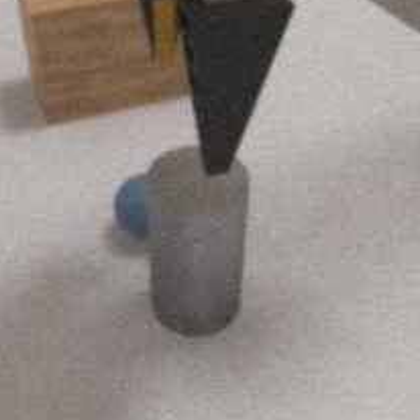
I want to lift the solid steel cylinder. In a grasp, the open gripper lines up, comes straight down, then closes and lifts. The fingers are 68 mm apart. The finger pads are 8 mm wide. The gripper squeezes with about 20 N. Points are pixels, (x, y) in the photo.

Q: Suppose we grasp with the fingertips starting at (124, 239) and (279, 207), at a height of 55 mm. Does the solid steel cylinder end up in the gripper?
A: Yes.
